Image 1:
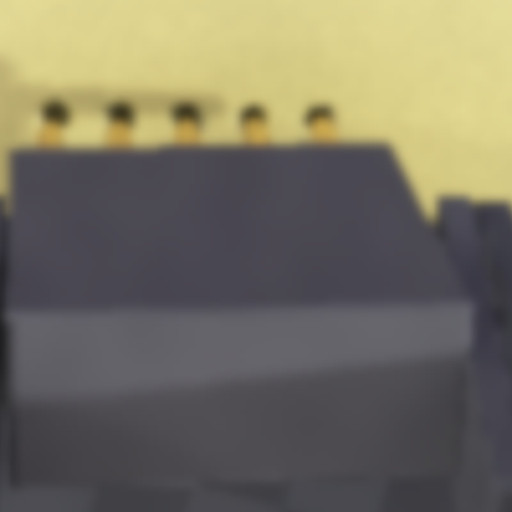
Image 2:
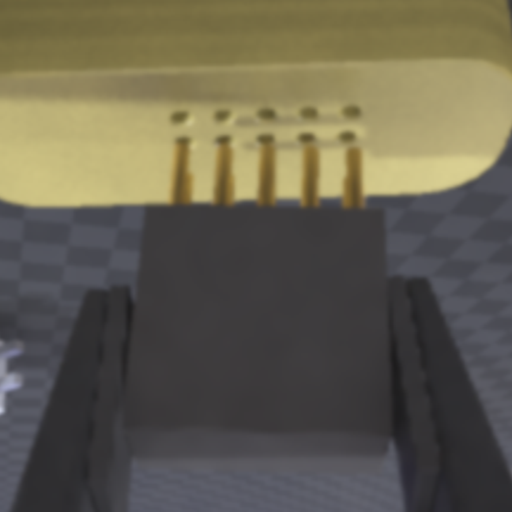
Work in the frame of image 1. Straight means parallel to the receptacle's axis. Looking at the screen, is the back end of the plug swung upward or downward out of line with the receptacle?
downward

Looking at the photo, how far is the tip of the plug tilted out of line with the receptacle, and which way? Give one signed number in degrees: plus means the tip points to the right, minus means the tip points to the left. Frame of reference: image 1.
-4°

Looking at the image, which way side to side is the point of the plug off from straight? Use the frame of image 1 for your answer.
Left

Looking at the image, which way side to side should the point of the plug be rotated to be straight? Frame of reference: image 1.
Right
